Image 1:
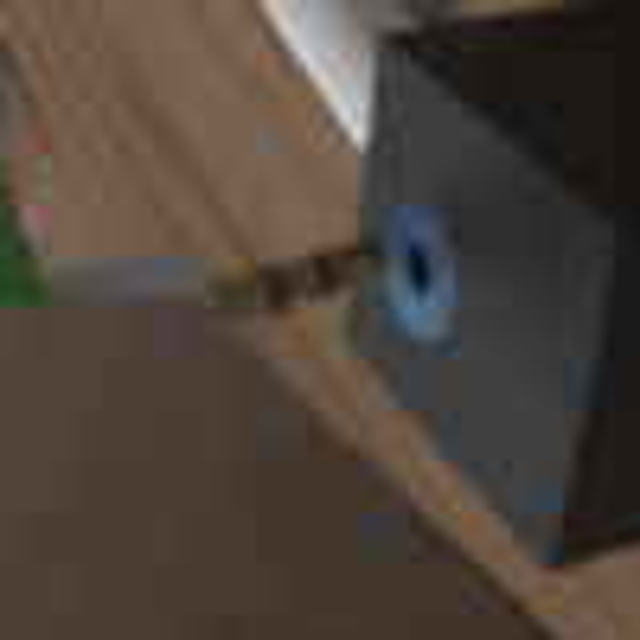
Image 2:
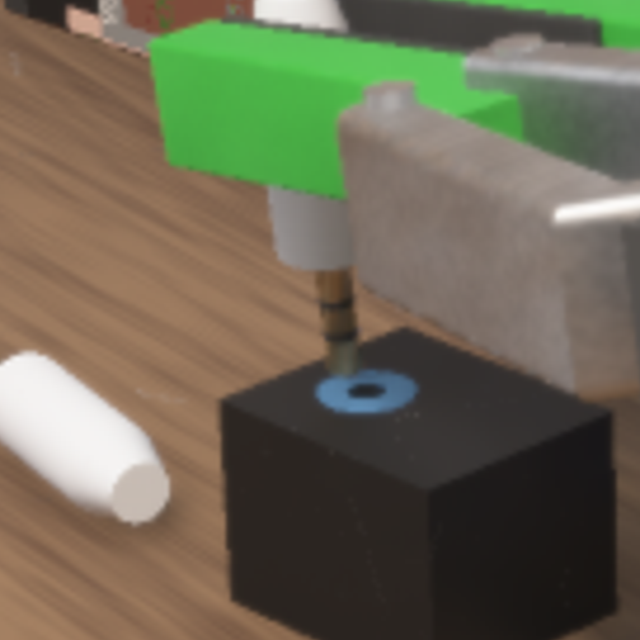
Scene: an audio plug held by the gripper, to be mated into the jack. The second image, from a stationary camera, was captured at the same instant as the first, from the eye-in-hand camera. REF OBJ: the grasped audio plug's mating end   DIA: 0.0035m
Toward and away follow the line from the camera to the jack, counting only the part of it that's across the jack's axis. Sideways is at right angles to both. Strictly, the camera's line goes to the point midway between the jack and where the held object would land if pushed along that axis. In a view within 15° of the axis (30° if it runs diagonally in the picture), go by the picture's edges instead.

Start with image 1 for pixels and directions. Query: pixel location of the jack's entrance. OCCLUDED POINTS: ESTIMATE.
[418, 268]
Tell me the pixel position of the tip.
[382, 256]
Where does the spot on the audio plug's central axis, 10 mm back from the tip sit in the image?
[244, 297]
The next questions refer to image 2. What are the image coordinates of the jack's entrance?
[366, 391]
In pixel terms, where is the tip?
[346, 371]
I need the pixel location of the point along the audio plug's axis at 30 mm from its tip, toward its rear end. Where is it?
[307, 96]
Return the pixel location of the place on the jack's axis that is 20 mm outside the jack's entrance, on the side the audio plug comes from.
[358, 201]
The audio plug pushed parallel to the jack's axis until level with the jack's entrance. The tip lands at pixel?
[347, 384]
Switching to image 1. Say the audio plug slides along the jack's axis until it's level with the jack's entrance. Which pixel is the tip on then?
[400, 252]
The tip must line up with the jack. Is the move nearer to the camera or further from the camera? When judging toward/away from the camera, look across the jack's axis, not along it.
Nearer
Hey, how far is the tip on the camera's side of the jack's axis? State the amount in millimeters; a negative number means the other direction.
-2
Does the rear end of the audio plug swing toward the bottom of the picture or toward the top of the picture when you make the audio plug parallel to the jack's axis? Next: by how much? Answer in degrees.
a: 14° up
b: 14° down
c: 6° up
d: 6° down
c
